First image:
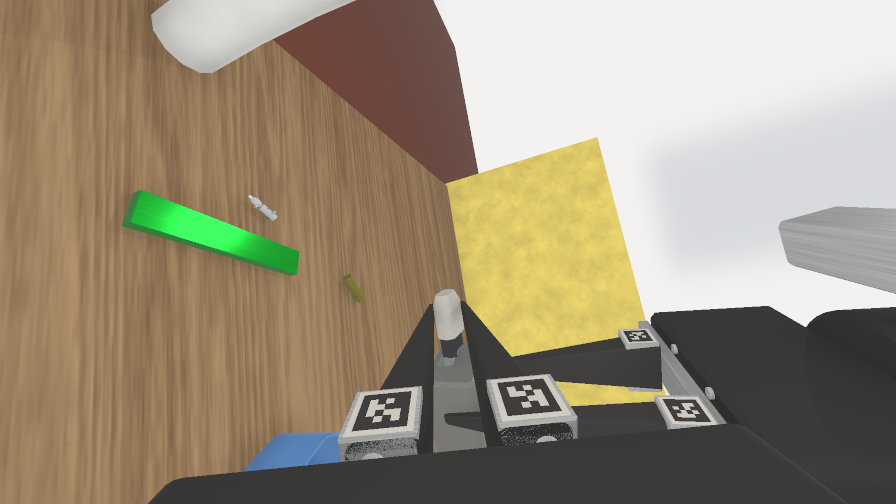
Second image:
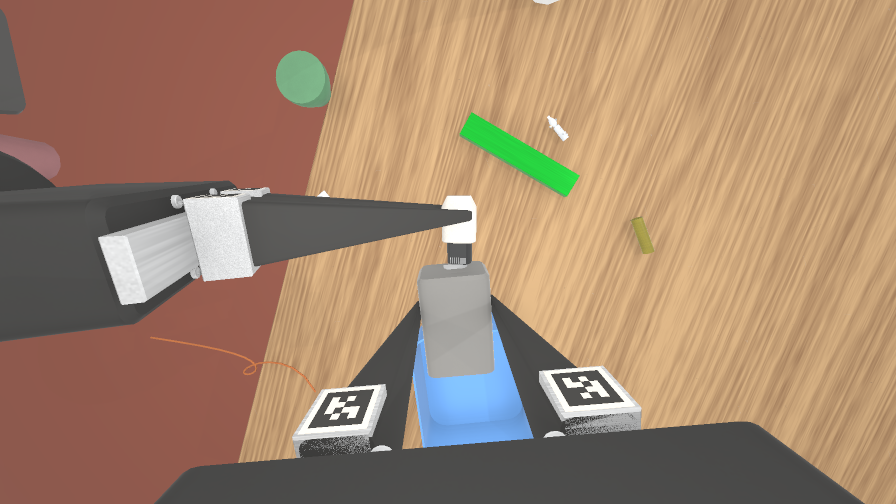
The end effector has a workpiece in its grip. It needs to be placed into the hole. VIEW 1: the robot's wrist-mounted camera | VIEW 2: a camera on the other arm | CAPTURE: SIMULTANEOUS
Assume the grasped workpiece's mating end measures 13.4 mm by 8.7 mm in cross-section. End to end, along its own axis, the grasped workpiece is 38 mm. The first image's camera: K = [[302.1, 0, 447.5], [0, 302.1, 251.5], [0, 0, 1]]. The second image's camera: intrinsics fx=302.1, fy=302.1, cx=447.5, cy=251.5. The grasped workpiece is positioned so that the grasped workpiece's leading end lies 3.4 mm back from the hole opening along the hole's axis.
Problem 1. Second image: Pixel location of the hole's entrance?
[455, 266]
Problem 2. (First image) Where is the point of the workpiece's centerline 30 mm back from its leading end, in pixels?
[446, 305]
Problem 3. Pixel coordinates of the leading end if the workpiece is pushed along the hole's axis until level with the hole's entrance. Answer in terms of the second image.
[459, 268]
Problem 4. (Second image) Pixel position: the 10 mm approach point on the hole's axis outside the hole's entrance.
[454, 250]
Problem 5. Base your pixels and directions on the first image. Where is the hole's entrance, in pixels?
[447, 359]
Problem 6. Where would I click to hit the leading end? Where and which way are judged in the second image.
[459, 262]
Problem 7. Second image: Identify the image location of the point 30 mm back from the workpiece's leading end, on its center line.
[458, 210]
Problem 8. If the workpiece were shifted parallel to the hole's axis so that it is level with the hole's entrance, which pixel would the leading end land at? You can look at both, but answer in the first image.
[455, 357]
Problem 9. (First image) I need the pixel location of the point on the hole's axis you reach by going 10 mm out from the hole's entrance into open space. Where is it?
[445, 344]
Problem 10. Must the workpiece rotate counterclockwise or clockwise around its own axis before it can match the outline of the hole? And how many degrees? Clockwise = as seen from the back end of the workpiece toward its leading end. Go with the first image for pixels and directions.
counterclockwise, 12 degrees
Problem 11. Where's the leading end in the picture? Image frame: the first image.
[454, 352]
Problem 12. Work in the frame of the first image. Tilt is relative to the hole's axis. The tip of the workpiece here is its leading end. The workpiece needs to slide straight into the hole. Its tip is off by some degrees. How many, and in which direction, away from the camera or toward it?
5 degrees, toward the camera.
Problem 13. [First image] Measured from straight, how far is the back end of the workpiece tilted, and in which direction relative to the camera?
5°, away from the camera
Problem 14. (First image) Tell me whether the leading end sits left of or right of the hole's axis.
right
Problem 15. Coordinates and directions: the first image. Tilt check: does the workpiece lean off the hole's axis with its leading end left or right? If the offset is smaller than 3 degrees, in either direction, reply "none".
none
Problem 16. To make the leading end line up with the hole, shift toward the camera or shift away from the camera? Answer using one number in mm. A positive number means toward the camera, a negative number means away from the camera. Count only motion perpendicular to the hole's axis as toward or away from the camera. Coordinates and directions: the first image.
0.7
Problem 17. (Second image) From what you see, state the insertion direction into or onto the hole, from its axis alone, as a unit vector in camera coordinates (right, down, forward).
[0.09, 0.96, 0.25]
